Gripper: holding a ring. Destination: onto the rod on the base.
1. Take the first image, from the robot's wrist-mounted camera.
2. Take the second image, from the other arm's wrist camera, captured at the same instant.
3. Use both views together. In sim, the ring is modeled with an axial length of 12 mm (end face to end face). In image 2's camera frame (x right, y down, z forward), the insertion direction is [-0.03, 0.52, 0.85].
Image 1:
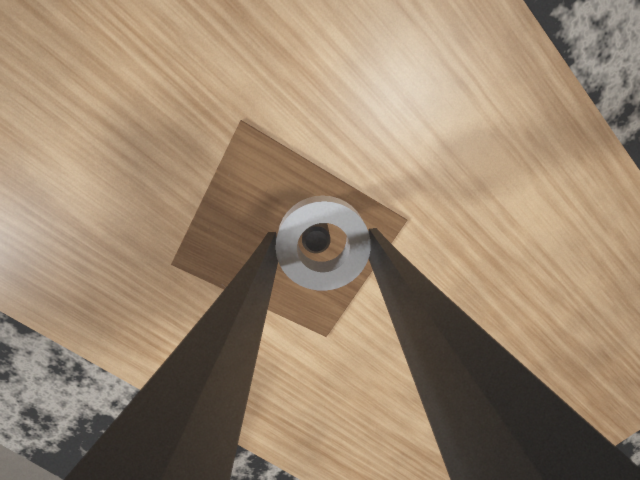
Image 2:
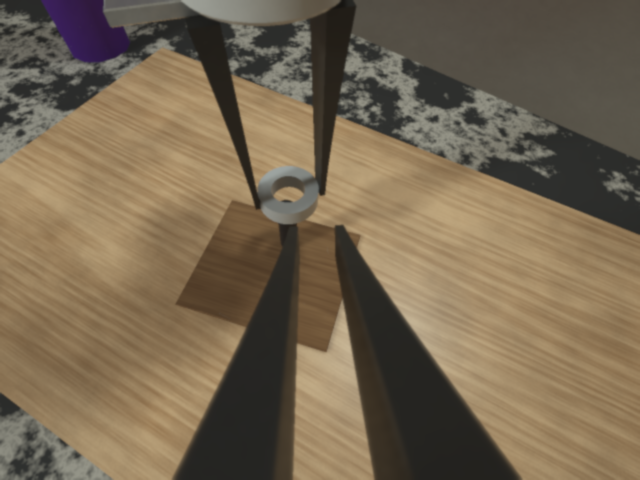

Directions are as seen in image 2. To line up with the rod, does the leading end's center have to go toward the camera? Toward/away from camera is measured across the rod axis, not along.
Yes

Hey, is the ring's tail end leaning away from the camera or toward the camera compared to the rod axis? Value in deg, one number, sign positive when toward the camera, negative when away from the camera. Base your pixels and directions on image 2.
0

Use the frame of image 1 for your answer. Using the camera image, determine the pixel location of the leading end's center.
(322, 239)

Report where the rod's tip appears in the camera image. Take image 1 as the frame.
(316, 241)

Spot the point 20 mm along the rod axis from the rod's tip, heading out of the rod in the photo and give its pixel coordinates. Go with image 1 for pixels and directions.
(318, 258)

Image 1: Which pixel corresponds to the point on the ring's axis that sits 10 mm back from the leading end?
(323, 246)

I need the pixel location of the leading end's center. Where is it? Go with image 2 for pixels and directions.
(288, 199)

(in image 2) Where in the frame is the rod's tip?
(286, 205)

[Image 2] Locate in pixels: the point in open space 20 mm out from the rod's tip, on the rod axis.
(284, 187)

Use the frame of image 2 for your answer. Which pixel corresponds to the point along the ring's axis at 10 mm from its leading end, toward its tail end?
(288, 190)

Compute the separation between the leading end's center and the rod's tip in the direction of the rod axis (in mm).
3.2 mm

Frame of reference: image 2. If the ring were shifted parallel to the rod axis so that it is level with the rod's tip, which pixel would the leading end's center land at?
(289, 202)

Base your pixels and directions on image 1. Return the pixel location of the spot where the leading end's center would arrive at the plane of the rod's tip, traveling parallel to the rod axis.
(321, 236)

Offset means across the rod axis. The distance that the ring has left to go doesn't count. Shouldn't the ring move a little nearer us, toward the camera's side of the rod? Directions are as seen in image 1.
No
